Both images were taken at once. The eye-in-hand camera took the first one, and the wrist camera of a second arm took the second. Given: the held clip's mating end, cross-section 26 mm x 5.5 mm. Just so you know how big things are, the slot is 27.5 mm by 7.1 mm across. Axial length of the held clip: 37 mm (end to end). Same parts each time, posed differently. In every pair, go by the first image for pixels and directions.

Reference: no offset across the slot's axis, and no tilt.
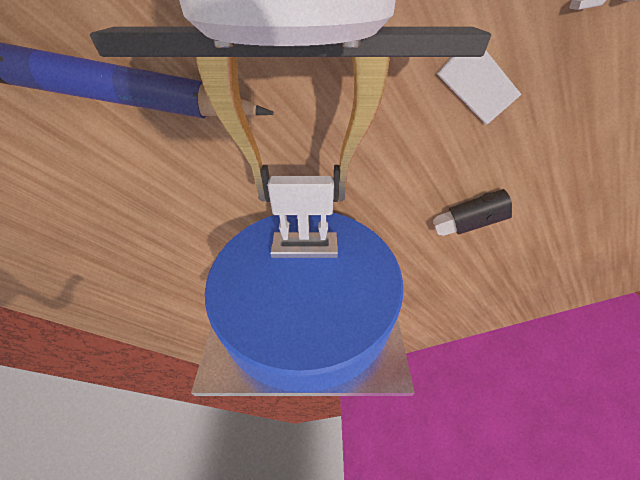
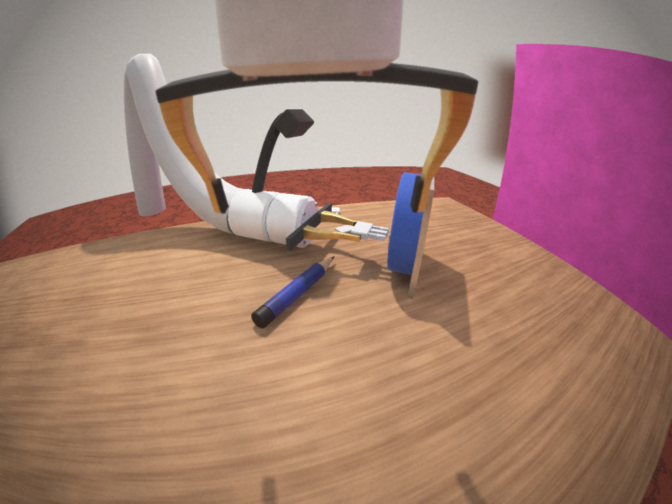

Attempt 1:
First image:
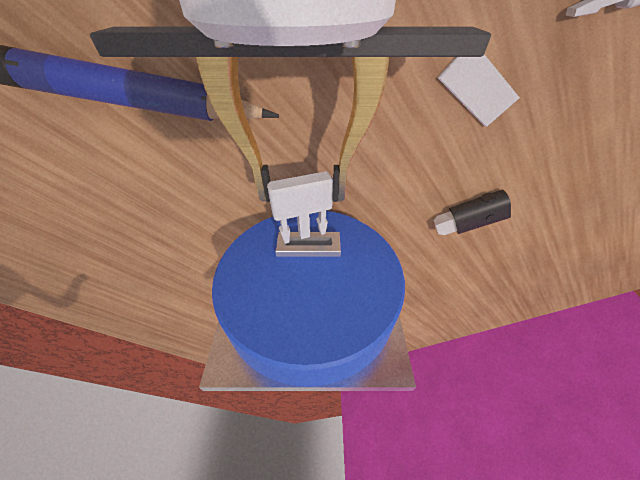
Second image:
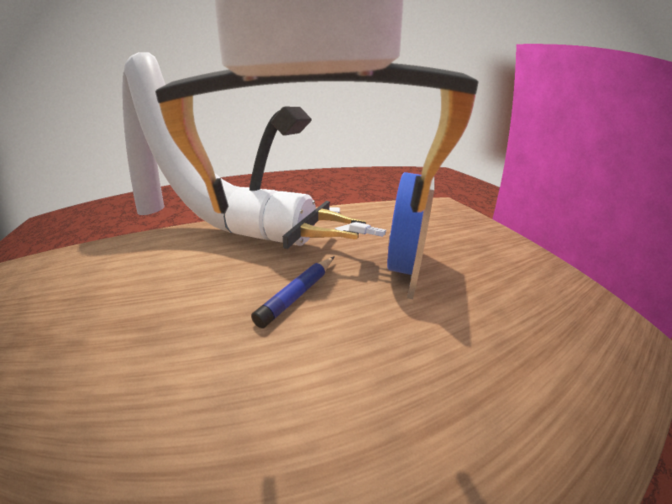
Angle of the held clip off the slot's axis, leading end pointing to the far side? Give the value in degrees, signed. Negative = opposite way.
2.2
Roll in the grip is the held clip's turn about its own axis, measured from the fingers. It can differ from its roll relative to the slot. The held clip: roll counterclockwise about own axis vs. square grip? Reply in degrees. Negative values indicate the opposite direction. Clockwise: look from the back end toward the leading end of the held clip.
18.1
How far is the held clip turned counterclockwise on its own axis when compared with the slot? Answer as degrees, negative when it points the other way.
18.1
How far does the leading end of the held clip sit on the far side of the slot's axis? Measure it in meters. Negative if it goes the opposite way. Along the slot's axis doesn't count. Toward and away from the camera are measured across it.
-0.0018
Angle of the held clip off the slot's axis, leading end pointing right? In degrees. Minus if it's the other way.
0.1
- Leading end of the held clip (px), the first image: (304, 235)
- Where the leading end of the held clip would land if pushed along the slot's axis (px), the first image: (304, 243)
